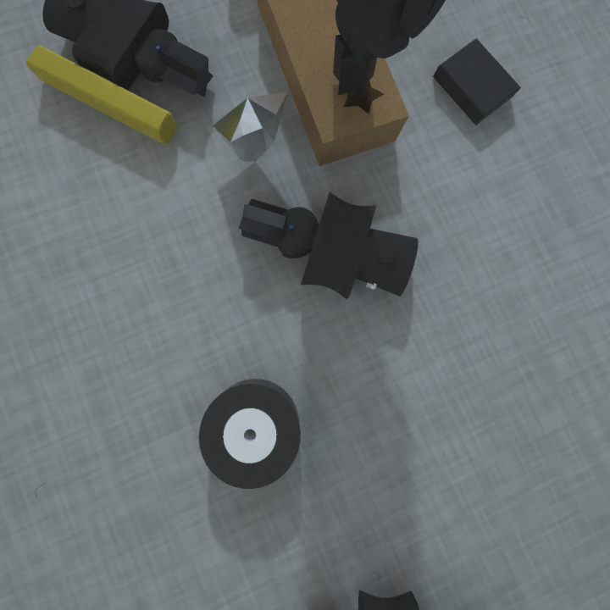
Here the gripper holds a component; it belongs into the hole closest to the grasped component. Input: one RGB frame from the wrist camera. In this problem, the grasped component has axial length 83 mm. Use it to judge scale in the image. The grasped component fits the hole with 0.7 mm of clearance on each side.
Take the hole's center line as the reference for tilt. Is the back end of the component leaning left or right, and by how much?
Left, 4.8°
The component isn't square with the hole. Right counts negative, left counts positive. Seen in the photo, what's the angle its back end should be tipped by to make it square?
-4.8°
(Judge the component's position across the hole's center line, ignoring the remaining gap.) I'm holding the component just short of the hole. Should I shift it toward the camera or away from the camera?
I should shift it toward the camera.
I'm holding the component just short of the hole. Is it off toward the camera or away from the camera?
It's off away from the camera.
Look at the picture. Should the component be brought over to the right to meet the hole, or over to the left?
right
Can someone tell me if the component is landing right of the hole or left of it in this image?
It's landing left of it.
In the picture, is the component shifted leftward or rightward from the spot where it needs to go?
It's shifted leftward.
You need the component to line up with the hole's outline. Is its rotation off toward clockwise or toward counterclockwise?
It's off toward counterclockwise.
